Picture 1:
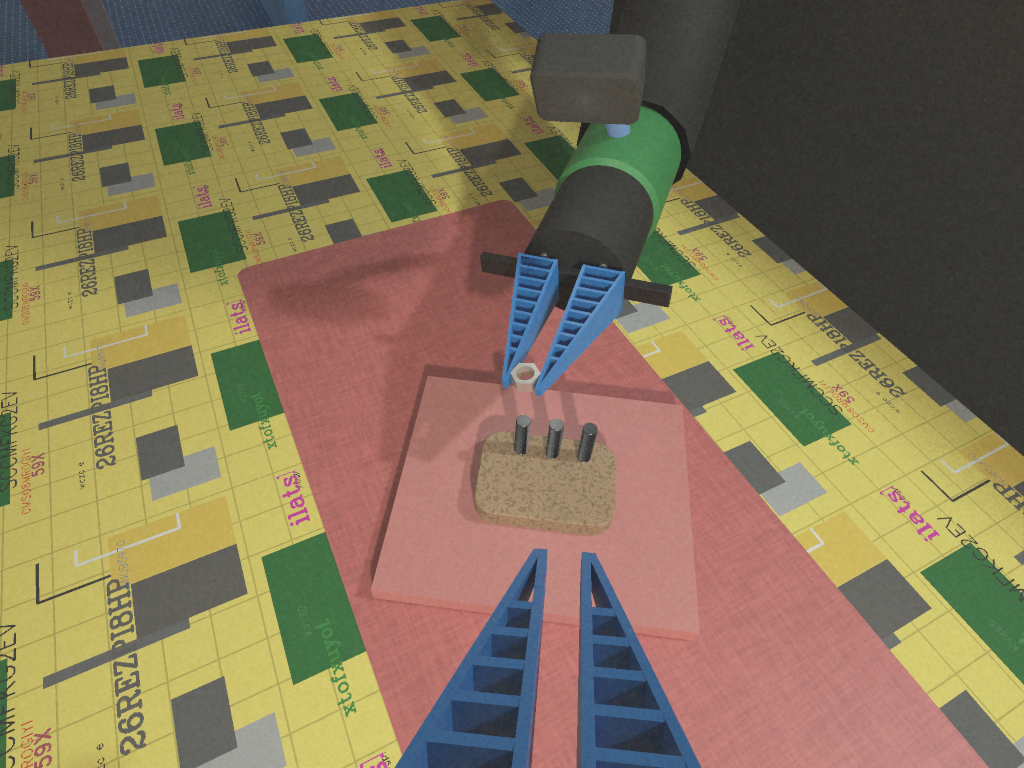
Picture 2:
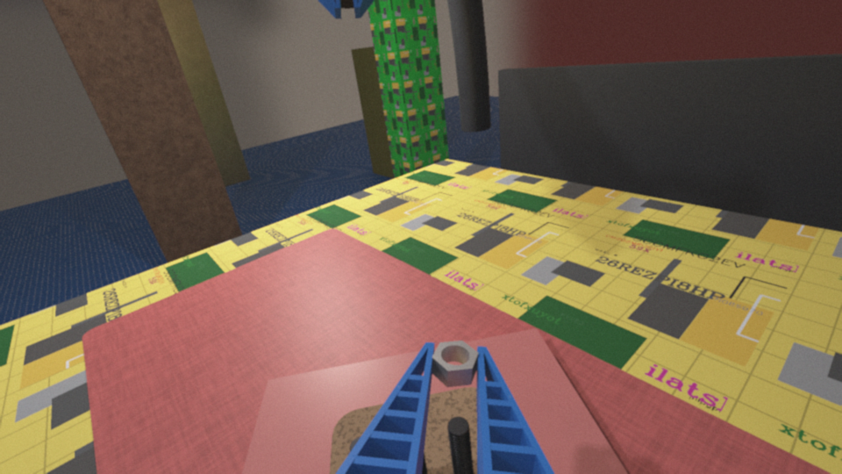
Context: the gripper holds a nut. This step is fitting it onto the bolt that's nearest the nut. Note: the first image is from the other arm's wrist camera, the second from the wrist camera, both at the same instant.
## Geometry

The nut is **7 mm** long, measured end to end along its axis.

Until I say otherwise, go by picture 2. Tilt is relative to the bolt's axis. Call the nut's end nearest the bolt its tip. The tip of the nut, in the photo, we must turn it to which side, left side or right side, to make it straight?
right
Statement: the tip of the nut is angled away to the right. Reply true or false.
false
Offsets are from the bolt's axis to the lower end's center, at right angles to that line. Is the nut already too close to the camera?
Yes
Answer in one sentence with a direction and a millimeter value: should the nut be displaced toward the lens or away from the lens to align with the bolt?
It should be displaced 2.6 mm away from the lens.
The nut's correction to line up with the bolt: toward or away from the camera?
Away
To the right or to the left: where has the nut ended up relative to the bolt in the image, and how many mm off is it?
To the right, 0.8 mm
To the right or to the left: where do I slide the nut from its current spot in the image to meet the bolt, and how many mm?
To the left, 0.8 mm
